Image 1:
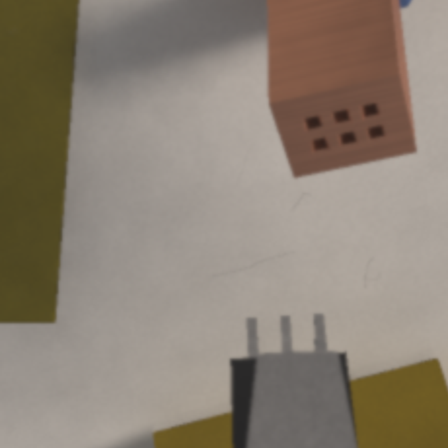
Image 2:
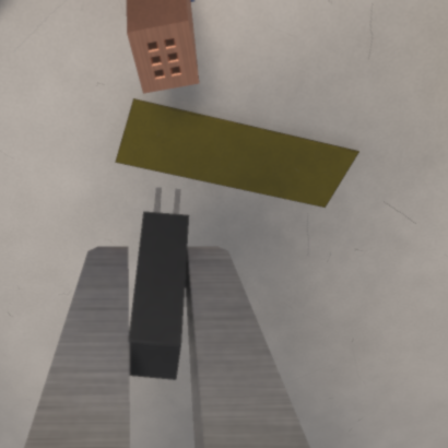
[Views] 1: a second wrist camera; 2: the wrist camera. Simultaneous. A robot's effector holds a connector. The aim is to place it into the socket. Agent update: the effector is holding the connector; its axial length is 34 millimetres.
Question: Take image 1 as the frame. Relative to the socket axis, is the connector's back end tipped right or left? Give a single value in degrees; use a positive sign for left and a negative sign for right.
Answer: -2

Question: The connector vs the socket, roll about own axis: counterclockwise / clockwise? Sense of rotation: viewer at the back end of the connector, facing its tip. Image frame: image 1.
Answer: Clockwise

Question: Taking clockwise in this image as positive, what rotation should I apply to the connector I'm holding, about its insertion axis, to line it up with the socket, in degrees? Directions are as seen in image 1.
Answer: -13°

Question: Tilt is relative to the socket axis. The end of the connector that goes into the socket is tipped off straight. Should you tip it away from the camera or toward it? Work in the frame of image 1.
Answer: toward

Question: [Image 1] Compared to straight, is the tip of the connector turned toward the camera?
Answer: No

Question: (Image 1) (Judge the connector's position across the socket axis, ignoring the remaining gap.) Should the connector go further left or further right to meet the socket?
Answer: right

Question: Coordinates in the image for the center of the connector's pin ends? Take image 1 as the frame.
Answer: x=285, y=331

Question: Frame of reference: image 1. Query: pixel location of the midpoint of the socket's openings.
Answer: x=344, y=128

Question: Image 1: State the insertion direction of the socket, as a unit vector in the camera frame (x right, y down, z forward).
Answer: [0.00, -0.82, 0.58]

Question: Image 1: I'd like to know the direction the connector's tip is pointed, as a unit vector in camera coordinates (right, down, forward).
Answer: [-0.04, -0.75, 0.66]

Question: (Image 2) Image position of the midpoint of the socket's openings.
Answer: x=164, y=59

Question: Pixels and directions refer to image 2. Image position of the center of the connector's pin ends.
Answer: x=167, y=203

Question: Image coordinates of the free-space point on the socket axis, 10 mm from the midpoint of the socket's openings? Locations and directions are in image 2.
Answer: x=166, y=91

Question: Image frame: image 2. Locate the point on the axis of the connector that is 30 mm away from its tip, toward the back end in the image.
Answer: x=155, y=342

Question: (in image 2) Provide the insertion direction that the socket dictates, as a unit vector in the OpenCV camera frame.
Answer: [-0.01, -0.82, 0.57]

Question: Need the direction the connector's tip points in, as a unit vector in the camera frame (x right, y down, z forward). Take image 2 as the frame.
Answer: [0.09, -0.79, 0.60]

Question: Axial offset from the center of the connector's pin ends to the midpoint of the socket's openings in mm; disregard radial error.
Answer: 32.0 mm

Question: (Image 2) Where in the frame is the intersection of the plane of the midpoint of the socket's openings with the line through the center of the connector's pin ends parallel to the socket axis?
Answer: x=161, y=88

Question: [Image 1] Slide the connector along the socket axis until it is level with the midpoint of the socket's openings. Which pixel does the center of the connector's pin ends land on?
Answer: x=281, y=128
